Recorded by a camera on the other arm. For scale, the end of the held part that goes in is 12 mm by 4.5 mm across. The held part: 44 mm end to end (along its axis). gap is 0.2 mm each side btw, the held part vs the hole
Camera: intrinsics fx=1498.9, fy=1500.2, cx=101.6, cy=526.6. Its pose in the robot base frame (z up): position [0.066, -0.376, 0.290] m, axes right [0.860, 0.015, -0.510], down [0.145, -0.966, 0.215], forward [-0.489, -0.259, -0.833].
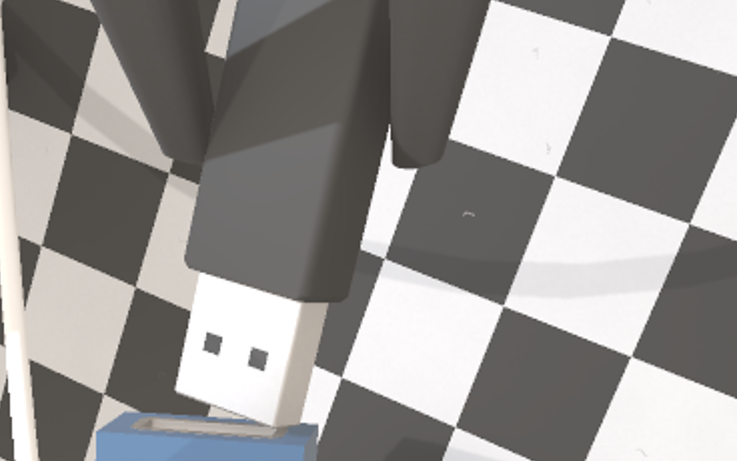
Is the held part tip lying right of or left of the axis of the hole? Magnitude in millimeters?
Right, 2 mm

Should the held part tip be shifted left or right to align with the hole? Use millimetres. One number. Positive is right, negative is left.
-2

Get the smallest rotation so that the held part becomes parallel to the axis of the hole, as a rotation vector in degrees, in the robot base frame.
[2, 0, 10]

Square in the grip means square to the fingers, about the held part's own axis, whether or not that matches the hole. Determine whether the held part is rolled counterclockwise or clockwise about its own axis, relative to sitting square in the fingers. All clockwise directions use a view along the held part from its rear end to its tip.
Clockwise

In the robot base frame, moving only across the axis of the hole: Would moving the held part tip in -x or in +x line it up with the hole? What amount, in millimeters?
-x, 1 mm

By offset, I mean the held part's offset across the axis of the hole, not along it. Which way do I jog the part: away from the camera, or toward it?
toward

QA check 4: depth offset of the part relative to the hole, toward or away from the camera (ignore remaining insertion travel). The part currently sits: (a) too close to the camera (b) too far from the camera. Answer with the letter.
b

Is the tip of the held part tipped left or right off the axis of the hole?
Left

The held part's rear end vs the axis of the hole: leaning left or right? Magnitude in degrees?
Right, 9.7 deg

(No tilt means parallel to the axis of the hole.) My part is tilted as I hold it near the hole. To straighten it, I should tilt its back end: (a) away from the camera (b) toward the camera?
a

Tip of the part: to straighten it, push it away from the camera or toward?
Toward

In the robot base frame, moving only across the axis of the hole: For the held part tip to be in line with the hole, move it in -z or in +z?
+z

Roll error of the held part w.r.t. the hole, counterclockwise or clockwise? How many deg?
Clockwise, 26.3 deg

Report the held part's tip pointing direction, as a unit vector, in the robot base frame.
[-0.17, -0.98, 0.05]
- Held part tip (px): [236, 409]
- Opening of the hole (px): [210, 427]
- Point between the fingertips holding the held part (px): [302, 144]
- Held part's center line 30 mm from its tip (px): [308, 85]
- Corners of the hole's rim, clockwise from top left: [140, 427], [151, 419], [278, 427], [271, 436]
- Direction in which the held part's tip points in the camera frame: [-0.19, 0.94, 0.30]
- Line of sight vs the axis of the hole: 79.7 deg
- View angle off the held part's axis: 78.0 deg
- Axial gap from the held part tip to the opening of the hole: 2 mm
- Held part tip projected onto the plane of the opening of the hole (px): [235, 425]
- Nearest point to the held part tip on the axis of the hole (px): [210, 411]
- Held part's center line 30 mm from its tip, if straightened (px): [251, 79]
